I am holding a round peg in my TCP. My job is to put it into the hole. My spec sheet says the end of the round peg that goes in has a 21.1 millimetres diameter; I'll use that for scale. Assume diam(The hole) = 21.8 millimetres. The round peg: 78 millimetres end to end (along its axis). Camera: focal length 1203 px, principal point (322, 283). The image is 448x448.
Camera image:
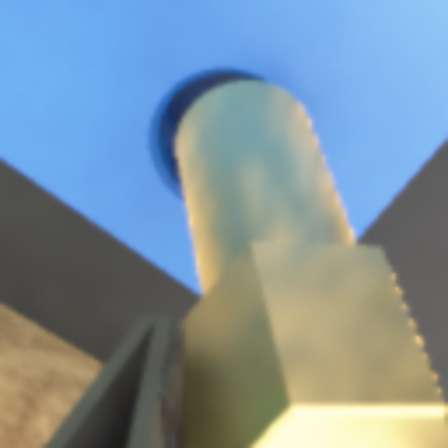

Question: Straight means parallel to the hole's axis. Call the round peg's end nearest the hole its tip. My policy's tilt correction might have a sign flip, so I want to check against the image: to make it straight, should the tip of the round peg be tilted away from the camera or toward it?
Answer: The tip should be tilted away from the camera.

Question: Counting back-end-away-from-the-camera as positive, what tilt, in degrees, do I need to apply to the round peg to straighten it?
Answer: -7 degrees

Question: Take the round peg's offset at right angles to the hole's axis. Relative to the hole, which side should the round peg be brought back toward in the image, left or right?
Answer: Left

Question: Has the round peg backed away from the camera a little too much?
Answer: No

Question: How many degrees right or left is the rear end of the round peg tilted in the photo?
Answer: 12° right.
